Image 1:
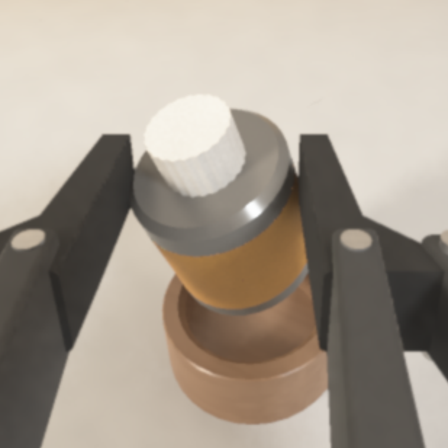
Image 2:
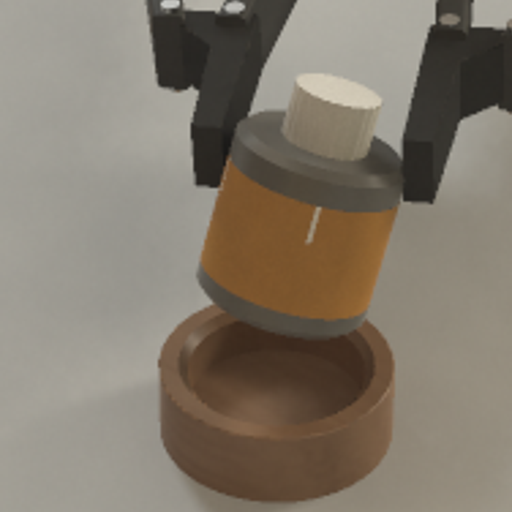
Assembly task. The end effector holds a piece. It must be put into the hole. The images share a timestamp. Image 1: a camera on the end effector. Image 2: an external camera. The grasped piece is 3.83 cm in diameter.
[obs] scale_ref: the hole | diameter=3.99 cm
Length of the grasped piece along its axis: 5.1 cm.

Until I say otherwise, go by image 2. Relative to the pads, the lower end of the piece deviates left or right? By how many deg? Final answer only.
left, 14 degrees
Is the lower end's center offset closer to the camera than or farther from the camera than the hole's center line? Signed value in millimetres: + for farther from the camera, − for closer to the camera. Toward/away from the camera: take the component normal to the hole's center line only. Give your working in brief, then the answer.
Image 2: lower end at [278, 302], hole at [276, 362]
Image 1: lower end at [248, 250], hole at [252, 295]
Let g be the gap along the axis, d the offset away from image 2's camera, and s the offset to the right in image 2
s ≈ 0.3 mm
In image 2 it looks 13.2 mm out along the axis: 0.79 g + 0.62 d = 13.2
In image 1 it looks 11.8 mm out along the axis: 0.67 g - 0.73 d - 0.09 s = 11.8
Solving: g = 17.1 mm, d = -0.5 mm
Answer: -0.5
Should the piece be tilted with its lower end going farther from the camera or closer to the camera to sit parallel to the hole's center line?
farther
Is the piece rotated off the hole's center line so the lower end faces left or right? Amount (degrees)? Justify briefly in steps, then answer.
Lower end at [278, 302]
50 mm back along its center line: [338, 93]
If it were straight, that would be at [279, 109]
The difference has a component of 59.1 px right
At about 4.74 px/mm, that's 59.1 / 4.74 = 12.5 mm
Its tail end leans asin(12.5 / 50) = 14° that way, so its lower end points left
Answer: left, 14 degrees
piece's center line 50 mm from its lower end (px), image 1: [187, 127]
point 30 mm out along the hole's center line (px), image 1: [247, 214]
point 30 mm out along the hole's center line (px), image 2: [277, 253]
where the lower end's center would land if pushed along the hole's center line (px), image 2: [278, 363]
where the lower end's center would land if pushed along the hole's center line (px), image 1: [251, 294]
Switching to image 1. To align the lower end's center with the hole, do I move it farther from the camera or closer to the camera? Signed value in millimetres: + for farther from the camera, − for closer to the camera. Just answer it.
-0.4
